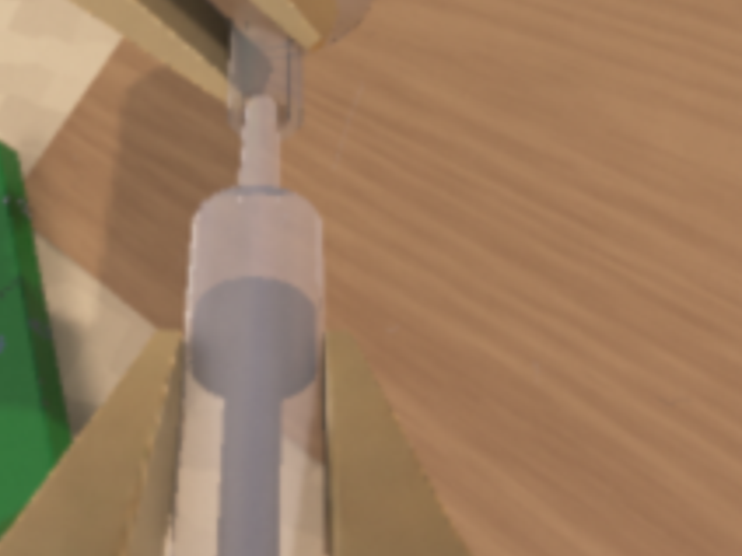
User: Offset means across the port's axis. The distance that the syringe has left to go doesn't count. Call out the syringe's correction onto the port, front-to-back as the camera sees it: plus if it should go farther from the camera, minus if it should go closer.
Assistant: +1.7 mm
